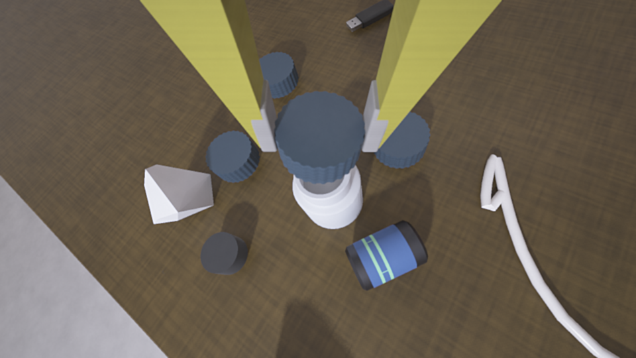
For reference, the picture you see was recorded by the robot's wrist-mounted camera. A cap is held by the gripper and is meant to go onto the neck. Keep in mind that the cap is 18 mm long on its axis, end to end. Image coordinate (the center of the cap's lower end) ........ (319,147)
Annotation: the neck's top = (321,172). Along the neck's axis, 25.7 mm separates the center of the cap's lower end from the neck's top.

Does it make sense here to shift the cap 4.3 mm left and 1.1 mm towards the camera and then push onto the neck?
Not yet. Tilt the cap's upper end 10.1° left and 3.7° away from the camera, pivoting on its lower end. Then make that move, and guide it straight on.
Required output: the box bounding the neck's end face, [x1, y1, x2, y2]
[294, 148, 349, 198]
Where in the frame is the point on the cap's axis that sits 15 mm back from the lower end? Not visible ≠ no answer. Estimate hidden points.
(319,130)
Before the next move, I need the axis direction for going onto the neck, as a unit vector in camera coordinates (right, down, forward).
[0.19, 0.39, 0.90]
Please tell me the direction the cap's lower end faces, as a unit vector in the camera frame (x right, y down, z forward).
[0.00, 0.39, 0.92]
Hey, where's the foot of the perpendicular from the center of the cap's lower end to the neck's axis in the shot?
(312,151)
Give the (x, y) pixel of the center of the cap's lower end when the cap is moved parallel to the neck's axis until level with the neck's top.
(327,168)
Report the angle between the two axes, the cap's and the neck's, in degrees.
10.7°
